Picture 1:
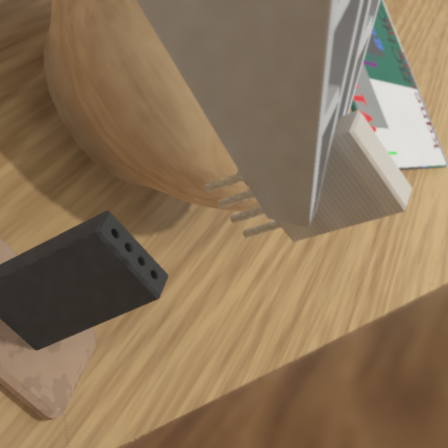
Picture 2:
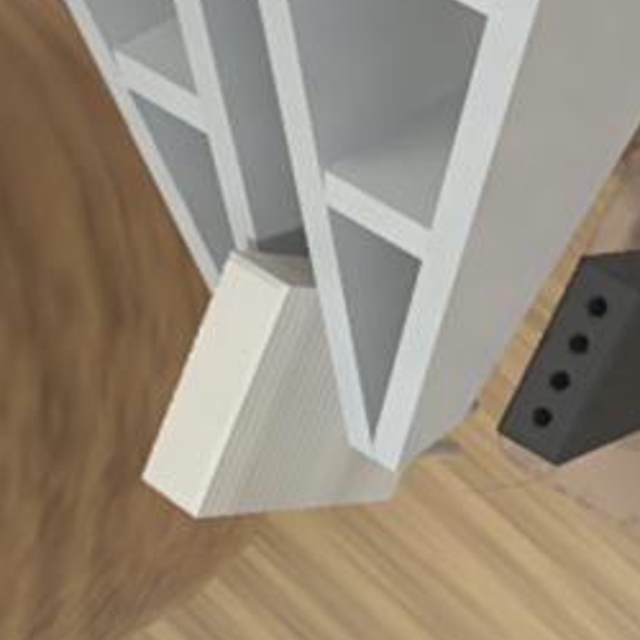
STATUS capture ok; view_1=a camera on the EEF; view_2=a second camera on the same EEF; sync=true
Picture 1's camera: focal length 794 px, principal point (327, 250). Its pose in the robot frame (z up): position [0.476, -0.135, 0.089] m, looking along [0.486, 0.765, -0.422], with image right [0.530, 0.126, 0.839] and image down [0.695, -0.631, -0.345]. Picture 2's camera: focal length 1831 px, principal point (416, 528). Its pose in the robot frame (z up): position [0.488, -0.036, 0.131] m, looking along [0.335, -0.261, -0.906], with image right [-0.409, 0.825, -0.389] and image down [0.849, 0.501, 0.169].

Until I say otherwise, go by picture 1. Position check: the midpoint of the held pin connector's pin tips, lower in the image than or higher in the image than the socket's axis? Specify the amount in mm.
0.0 mm

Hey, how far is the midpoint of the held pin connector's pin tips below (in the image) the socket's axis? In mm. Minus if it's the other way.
0.0

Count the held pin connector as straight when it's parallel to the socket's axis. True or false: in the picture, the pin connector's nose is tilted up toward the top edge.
True

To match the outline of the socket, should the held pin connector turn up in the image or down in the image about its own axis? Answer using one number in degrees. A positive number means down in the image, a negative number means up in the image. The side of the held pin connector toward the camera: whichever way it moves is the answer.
-2

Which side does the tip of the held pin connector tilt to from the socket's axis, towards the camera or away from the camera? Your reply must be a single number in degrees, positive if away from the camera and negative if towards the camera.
11

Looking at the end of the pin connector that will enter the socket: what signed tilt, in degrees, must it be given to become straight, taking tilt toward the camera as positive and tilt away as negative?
11°
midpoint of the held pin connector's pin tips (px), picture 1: (226, 211)
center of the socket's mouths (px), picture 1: (135, 254)
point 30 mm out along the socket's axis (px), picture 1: (335, 161)
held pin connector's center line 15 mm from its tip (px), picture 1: (327, 179)
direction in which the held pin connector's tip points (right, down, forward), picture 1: [-0.80, 0.21, 0.57]
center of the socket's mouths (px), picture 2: (568, 362)
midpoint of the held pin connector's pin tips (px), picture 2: (480, 386)
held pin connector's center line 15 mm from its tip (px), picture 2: (311, 385)
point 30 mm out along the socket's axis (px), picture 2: (361, 419)
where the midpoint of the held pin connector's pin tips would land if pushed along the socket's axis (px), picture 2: (567, 362)
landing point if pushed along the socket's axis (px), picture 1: (135, 254)
